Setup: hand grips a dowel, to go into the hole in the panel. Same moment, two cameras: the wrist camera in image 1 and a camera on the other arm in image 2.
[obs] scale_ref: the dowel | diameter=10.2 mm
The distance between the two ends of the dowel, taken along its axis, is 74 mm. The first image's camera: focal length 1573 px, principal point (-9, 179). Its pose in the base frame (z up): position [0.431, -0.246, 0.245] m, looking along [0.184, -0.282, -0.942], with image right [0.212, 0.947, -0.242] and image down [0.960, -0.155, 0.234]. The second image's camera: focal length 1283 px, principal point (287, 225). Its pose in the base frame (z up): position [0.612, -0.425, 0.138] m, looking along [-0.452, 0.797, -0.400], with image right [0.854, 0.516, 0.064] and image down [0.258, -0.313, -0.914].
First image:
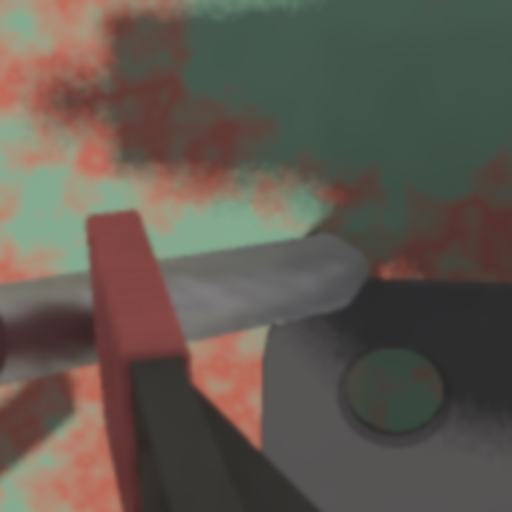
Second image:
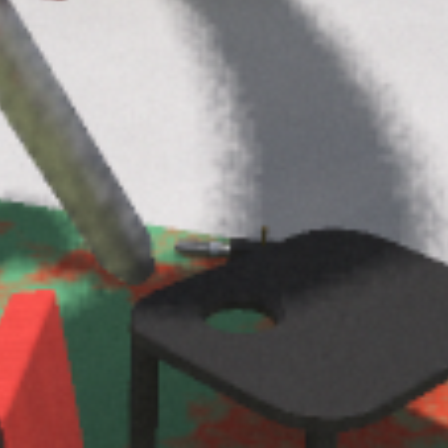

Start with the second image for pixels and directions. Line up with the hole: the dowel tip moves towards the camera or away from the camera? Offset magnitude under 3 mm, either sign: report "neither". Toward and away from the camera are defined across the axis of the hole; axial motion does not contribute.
towards
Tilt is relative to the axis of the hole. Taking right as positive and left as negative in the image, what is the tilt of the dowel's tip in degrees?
26°
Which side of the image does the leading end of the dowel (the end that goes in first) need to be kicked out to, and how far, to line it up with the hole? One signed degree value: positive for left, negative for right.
26°
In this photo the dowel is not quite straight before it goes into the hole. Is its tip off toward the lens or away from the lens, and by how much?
Away from the lens, 15°
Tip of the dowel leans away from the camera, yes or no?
Yes
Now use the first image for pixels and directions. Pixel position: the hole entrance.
(394, 395)
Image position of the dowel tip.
(348, 268)
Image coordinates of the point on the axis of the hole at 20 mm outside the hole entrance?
(394, 453)
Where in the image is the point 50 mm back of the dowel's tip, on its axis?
(118, 311)
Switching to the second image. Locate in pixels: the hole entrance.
(241, 311)
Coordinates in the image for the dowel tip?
(140, 274)
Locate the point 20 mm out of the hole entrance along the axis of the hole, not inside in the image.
(247, 203)
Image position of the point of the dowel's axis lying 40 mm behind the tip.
(30, 96)
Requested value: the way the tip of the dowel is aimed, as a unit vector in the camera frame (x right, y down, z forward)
[0.36, 0.72, 0.59]
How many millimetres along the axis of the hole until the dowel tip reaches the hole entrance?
2.3 mm
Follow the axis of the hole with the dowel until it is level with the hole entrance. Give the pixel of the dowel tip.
(139, 285)
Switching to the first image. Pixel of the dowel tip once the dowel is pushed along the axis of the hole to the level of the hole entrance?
(349, 263)
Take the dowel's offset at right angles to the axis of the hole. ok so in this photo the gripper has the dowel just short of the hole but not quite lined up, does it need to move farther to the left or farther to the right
farther to the right
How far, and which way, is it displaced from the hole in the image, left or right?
6.7 mm left
